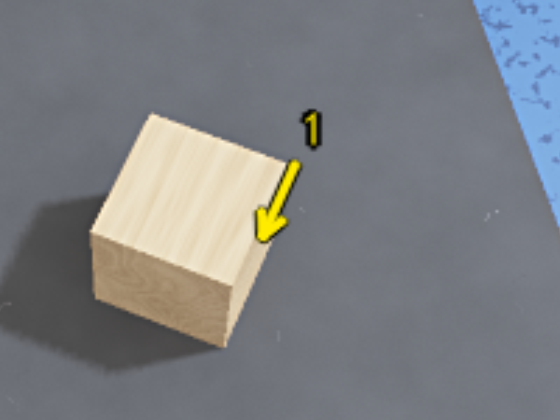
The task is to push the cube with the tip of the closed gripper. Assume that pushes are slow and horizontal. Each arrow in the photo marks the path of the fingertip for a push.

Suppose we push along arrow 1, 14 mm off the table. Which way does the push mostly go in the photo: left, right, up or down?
down

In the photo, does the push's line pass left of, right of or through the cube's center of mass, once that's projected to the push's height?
Right of it

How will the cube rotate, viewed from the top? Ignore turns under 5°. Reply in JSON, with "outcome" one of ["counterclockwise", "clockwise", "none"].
{"outcome": "clockwise"}
